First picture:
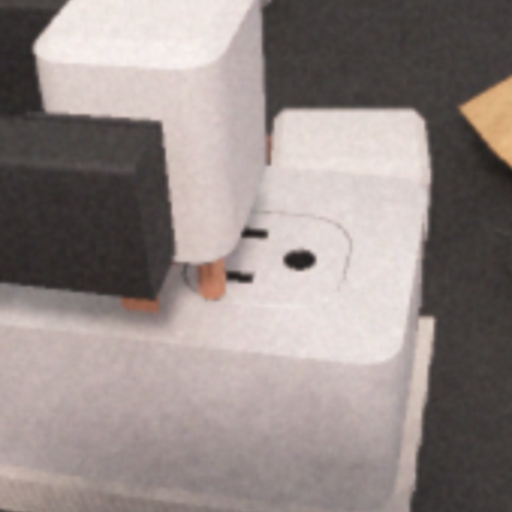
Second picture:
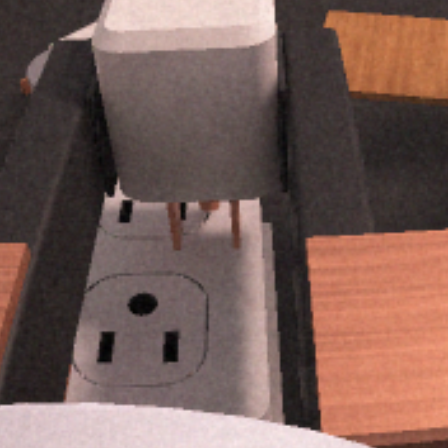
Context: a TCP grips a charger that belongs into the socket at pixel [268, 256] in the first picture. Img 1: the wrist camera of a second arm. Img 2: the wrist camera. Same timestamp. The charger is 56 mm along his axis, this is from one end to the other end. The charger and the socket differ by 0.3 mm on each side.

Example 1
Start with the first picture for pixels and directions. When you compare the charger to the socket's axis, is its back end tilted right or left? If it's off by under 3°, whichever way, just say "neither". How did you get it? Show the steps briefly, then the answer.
Bottom at (180, 288)
50 mm back along its center line: (152, 31)
If it were straight, that would be at (152, 31)
The difference has a component of 0.0 px right
At about 6.78 px/mm, that's 0.0 / 6.78 = 0.0 mm
Its back end leans asin(0.0 / 50) = 0° that way
=> neither
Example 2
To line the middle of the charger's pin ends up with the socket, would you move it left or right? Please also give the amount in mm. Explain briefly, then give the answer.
Bottom at (180, 288), socket at (268, 256)
Gap along the axis ≈ 2.1 mm
Pushed straight in, it lands at (181, 297)
Its miss has a component of 89.7 px left
Scale that way ≈ 5.6 px/mm
Offset = 89.7 / 5.6 = 16.0 mm
=> Right, 16.0 mm
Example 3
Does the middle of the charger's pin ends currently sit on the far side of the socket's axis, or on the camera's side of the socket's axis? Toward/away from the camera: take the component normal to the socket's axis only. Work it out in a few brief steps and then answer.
The first picture: bottom at (180, 288), socket at (268, 256)
The second picture: bottom at (208, 224), socket at (154, 195)
Let g be the gap along the axis, d the offset away from the first picture's camera, and s the offset to the right in the first picture
s ≈ -16.0 mm
In the first picture it looks -4.7 mm out along the axis: 0.78 g + 0.63 d + 0.03 s = -4.7
In the second picture it looks 10.7 mm across the axis (right is positive): -1.0 d - 0.1 s = 10.7
Solving: g = 1.9 mm, d = -9.1 mm
=> Camera's side
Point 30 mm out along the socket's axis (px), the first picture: (261, 116)
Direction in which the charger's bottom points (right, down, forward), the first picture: [-0.03, 0.73, 0.68]
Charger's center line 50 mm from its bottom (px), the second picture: (187, 25)
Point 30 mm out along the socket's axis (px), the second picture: (137, 90)
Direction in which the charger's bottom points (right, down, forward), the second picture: [0.05, 0.83, 0.56]
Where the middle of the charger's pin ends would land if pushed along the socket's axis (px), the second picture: (209, 230)
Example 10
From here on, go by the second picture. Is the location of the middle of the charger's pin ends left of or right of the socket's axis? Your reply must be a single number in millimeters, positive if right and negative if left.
+11.3
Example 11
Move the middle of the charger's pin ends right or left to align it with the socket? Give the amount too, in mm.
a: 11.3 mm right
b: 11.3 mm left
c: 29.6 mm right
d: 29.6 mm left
b
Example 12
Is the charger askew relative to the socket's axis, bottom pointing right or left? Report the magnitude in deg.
0°
